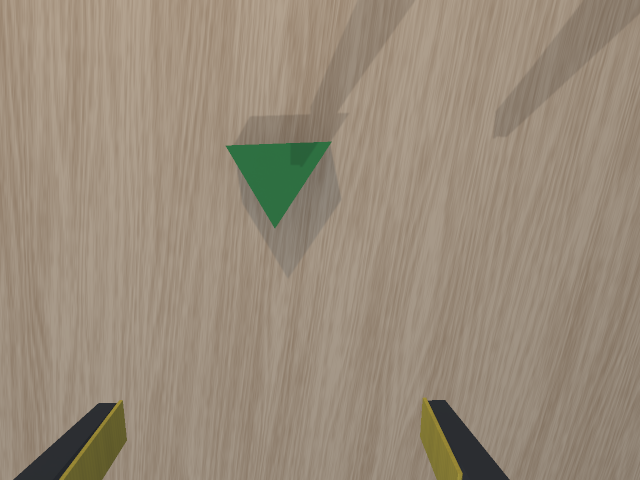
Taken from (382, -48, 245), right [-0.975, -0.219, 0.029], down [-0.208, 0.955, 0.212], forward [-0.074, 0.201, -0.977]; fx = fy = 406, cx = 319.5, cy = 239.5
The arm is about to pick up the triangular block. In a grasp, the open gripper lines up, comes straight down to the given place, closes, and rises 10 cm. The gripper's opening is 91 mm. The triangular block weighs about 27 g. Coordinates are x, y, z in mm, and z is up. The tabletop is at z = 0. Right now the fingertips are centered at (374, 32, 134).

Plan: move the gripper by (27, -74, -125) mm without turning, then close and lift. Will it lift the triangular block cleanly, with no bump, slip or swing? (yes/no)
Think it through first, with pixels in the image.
Open fingertips: (190, 155) and (351, 157)
Their height above the table: 9 mm
Way in: clear.
The fingers overlap it by 14 mm from their tips.
Width at the pads: 53 mm
Once gripped, the pads press on it about 15° from head-on.
Weight: about 27 g
Center of mass: (278, 171), 11 mm horizontally from the middle of where it's gripped
The pads can hold that.
Answer: yes

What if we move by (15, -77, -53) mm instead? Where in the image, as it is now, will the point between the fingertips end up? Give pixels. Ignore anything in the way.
(286, 158)
